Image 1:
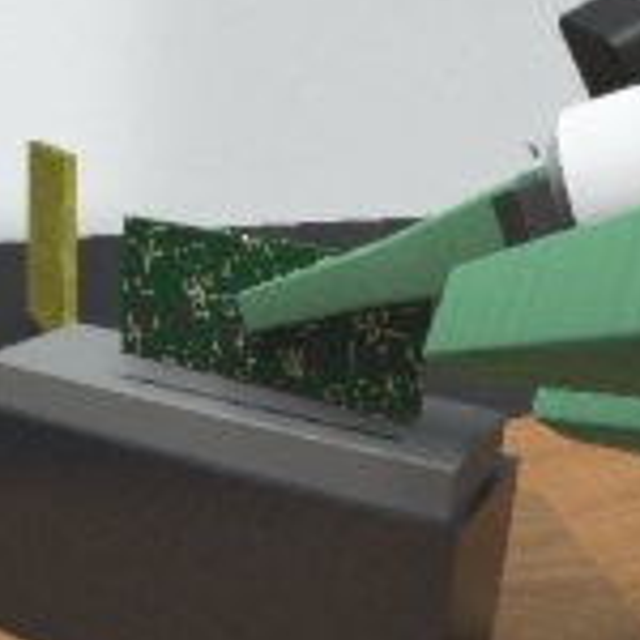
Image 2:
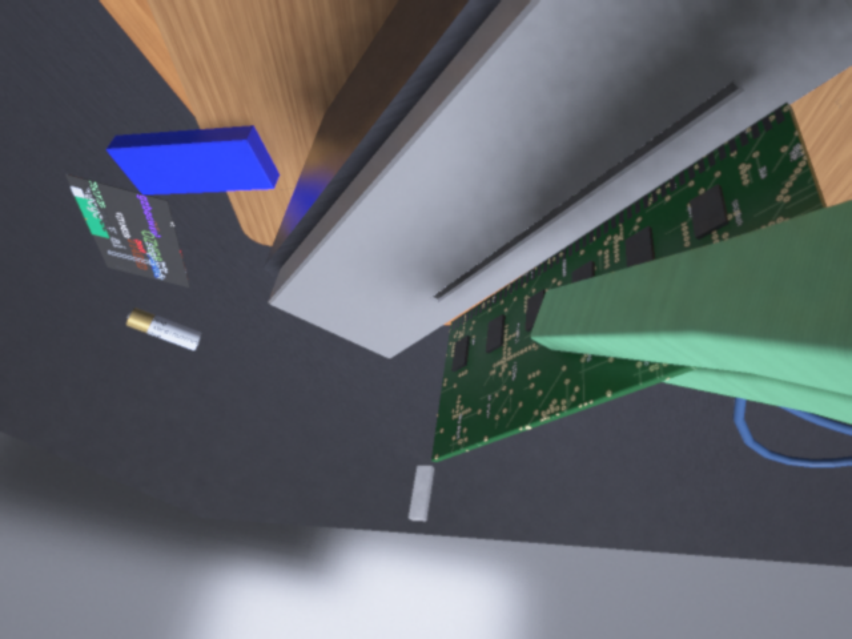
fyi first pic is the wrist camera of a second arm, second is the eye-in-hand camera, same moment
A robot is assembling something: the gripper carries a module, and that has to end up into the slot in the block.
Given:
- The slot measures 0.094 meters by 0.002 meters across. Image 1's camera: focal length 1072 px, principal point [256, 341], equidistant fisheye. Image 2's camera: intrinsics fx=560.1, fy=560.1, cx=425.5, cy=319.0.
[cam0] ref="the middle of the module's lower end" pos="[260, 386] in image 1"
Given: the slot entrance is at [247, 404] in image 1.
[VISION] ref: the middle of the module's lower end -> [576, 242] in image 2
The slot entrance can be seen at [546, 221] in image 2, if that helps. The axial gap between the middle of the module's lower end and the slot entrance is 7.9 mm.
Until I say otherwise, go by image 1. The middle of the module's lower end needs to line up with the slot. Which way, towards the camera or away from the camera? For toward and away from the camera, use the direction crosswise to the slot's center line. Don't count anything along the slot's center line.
Away
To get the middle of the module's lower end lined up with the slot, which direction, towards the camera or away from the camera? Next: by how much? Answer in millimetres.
Away, 6.2 mm
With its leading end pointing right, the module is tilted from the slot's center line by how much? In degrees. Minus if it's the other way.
-1
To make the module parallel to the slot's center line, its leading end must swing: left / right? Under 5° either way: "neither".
neither
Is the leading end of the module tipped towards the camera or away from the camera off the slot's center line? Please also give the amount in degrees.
Away, 1°
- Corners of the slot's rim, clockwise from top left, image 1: [116, 375], [120, 373], [395, 437], [392, 439]
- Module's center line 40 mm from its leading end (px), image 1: [269, 245]
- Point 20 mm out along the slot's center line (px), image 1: [249, 337]
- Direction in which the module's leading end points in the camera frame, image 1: [-0.06, 0.95, 0.30]
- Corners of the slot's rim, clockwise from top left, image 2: [435, 295], [722, 91], [728, 98], [441, 298]
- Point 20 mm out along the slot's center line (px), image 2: [542, 288]
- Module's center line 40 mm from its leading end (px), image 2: [576, 401]
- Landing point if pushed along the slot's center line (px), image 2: [576, 216]
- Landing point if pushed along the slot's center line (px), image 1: [258, 413]
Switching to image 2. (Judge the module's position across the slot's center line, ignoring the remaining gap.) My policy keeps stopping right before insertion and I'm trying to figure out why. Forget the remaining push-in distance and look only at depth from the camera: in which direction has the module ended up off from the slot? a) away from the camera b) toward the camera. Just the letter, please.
b
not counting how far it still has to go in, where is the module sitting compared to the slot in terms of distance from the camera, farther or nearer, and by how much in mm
nearer, 1.5 mm
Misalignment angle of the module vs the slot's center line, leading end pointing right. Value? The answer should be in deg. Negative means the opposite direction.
-1
